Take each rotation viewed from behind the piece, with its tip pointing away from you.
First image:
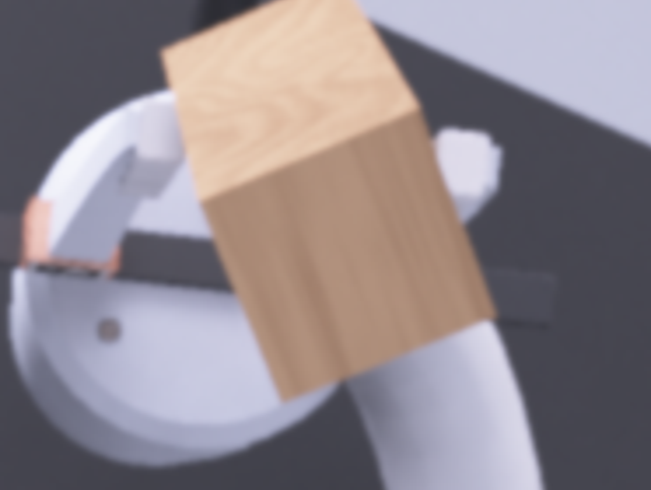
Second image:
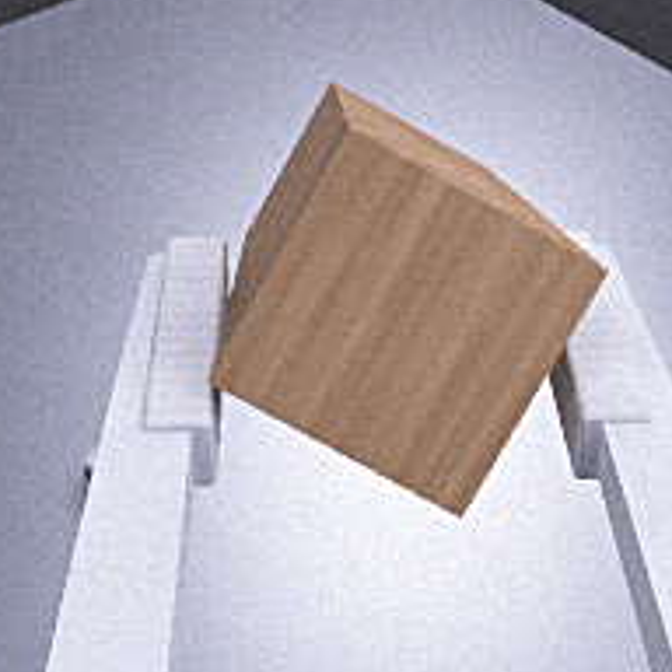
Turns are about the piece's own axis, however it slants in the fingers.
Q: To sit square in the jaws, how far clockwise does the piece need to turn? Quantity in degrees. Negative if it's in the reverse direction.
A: -30
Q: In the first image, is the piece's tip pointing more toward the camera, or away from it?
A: toward
